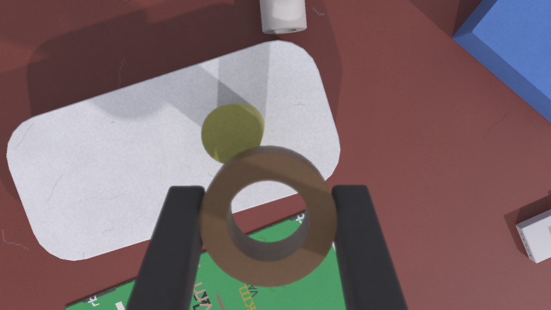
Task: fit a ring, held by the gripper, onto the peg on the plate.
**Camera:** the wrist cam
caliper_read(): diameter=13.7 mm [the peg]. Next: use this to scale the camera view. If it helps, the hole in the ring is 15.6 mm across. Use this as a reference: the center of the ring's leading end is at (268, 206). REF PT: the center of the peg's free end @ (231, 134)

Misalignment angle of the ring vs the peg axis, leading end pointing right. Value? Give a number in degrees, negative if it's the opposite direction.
-0.1

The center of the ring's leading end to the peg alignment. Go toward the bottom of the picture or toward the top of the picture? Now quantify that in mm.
up, 14.3 mm

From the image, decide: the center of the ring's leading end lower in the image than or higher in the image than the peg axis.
lower

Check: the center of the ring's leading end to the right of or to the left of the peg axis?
right

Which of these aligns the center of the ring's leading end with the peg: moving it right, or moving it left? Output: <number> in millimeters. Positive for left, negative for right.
+8.4

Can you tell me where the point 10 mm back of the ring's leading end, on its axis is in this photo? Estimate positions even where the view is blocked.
(268, 219)

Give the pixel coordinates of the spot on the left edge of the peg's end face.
(201, 134)

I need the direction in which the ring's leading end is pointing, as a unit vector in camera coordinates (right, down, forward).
[0.00, -0.15, 0.99]

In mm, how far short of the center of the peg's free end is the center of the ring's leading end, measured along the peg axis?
Hard to tell from nearly end-on: about 2 to 15 mm. A side view would help.

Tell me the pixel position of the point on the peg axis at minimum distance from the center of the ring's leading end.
(227, 138)

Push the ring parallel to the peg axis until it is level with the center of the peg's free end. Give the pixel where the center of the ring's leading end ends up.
(269, 197)
